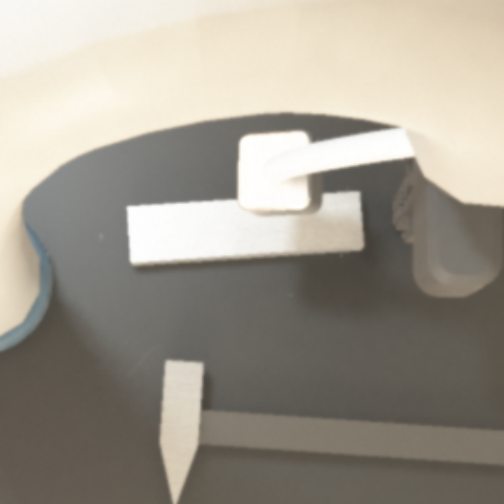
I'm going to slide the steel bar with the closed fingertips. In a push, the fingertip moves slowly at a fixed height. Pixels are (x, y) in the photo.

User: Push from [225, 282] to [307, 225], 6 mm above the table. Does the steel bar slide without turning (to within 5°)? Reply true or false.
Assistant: false
